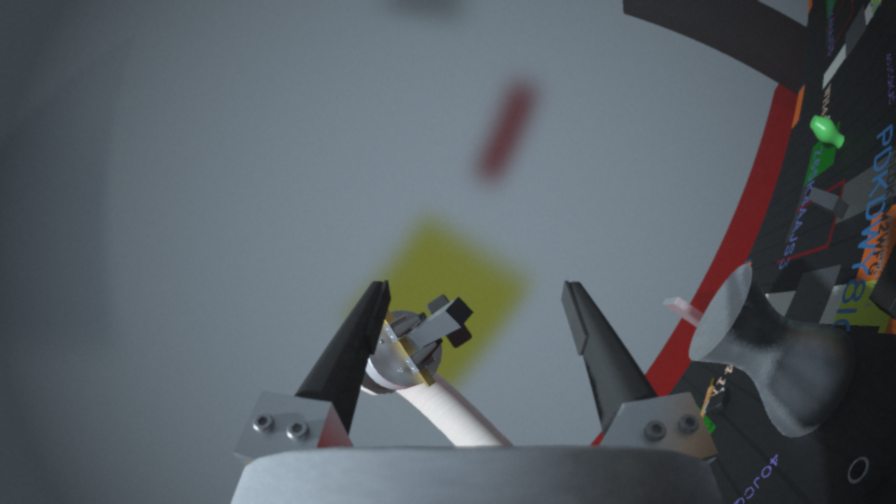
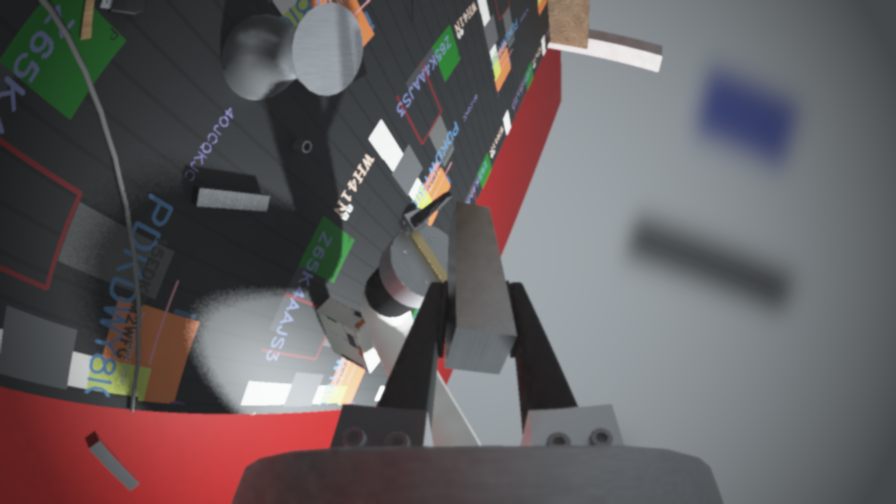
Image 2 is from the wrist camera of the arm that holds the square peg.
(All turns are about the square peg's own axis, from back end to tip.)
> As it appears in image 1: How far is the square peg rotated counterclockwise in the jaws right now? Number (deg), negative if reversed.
13.4
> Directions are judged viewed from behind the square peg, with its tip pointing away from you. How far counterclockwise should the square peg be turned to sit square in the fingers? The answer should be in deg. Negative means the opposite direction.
13.4
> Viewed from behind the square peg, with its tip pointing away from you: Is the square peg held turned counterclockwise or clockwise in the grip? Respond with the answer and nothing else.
Clockwise
